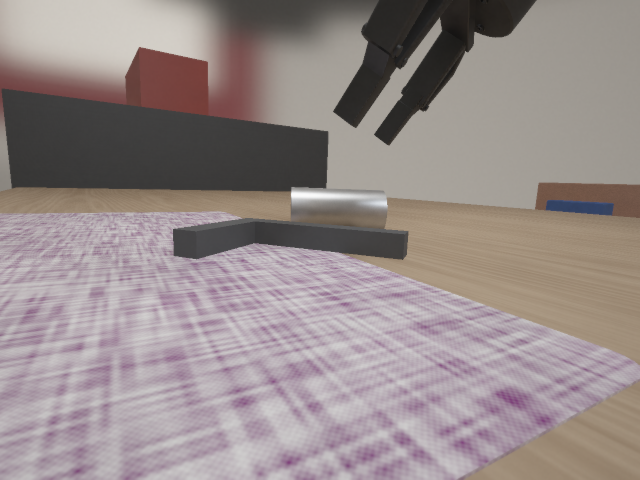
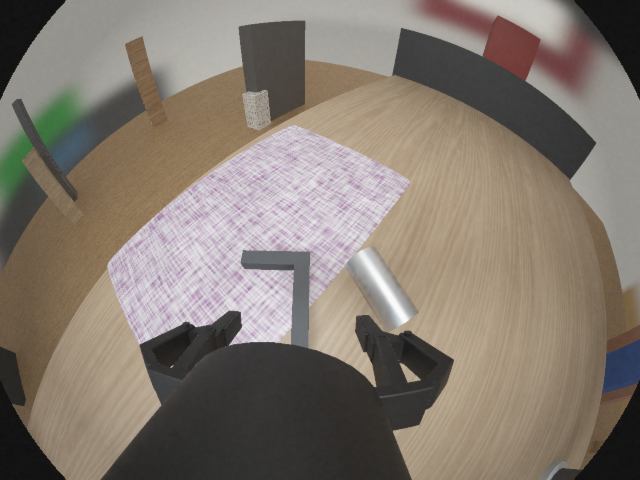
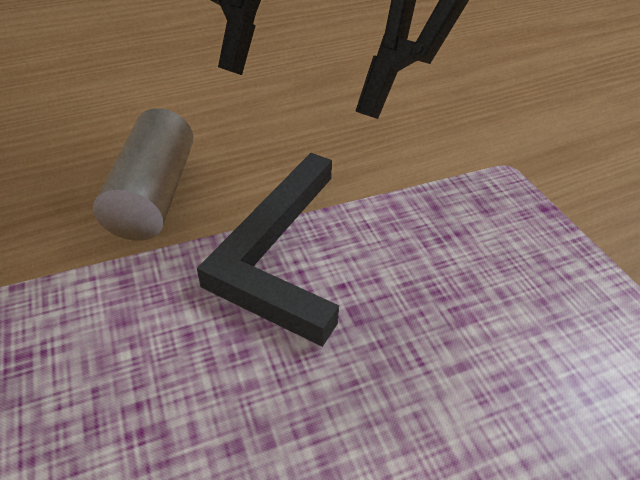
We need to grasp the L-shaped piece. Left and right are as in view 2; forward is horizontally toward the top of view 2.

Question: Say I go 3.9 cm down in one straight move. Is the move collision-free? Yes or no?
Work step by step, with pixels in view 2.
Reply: Path of the gripper's tip: (297, 323) to (300, 331)
Height above the table: 7.6 cm to 3.7 cm
Nothing is in the way.
Answer: Yes
